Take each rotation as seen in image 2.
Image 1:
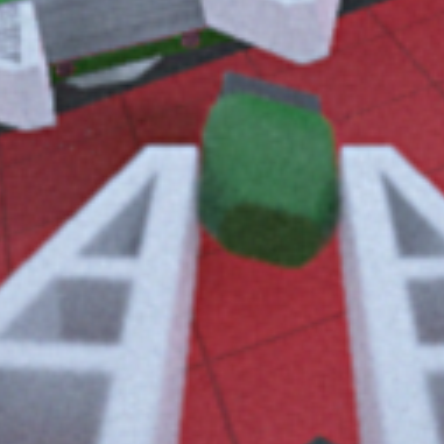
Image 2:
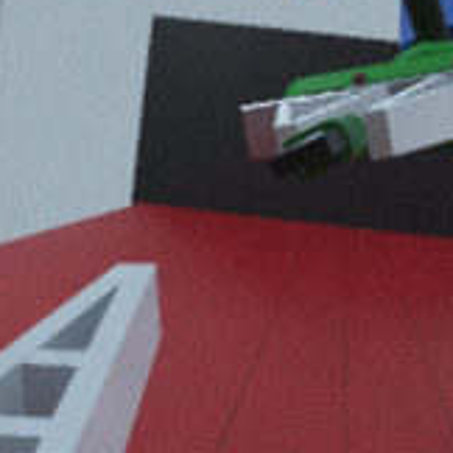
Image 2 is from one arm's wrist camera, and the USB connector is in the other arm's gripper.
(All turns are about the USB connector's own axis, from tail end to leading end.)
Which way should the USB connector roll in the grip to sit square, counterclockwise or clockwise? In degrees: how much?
clockwise, 16°
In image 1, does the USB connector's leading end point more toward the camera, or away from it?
away
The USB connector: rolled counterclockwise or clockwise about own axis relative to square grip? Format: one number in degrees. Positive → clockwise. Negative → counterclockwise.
-16
